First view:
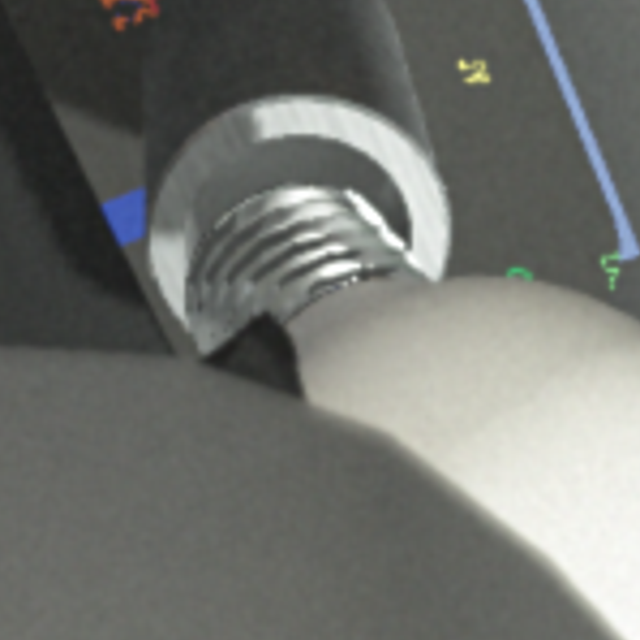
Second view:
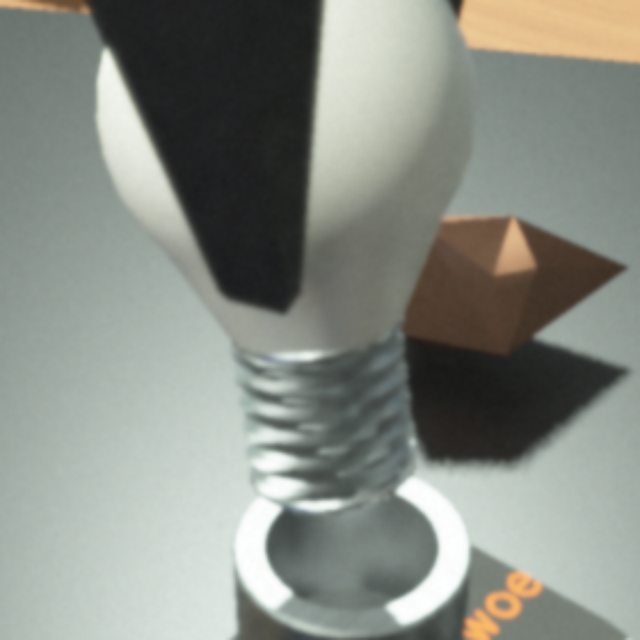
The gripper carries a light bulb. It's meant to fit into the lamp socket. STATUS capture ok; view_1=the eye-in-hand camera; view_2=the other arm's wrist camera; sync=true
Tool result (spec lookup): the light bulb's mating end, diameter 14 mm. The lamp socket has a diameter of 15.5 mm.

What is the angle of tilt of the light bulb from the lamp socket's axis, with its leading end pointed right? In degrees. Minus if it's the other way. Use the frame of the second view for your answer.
7
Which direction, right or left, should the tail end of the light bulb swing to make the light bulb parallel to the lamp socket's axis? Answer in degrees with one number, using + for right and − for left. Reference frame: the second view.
7
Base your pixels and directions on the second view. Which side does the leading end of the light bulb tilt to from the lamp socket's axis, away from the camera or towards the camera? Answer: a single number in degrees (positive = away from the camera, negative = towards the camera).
-15
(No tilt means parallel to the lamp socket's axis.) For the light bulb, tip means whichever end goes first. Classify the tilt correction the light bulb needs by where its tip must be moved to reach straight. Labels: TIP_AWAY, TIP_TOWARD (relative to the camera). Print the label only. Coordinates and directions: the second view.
TIP_AWAY
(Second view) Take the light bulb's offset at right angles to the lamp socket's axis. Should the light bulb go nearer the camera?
No
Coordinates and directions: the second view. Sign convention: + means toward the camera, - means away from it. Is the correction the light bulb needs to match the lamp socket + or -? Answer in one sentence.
The correction is -.
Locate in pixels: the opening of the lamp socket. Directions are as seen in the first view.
(298, 239)
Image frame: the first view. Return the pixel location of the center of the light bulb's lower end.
(283, 277)
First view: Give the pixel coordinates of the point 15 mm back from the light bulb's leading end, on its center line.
(373, 397)
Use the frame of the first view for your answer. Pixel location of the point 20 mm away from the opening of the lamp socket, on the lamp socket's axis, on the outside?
(320, 388)
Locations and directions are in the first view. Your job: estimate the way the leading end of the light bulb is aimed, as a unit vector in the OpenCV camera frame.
[-0.27, -0.35, 0.90]
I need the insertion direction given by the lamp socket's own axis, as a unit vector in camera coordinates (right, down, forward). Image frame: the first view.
[0.01, -0.35, 0.94]
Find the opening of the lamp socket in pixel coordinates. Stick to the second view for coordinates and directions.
(351, 544)
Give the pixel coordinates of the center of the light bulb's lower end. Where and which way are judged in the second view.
(334, 475)
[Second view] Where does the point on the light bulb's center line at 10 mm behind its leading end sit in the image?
(320, 364)
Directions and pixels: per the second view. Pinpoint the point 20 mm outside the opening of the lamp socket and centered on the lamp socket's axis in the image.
(354, 366)
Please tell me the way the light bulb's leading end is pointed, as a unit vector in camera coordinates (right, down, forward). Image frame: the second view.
[0.11, 0.89, 0.43]
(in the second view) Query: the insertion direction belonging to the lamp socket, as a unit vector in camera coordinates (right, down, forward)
[-0.01, 0.75, 0.66]
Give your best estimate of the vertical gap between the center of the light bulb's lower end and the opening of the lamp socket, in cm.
1.07
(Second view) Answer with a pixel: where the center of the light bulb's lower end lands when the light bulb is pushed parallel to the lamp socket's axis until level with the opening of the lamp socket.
(333, 566)
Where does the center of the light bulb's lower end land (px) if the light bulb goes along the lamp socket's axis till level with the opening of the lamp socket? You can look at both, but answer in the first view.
(274, 204)
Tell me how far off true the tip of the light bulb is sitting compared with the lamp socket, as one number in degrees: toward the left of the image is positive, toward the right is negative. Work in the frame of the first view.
16°
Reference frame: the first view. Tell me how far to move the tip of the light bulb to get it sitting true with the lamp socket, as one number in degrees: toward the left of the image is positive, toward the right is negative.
-16°
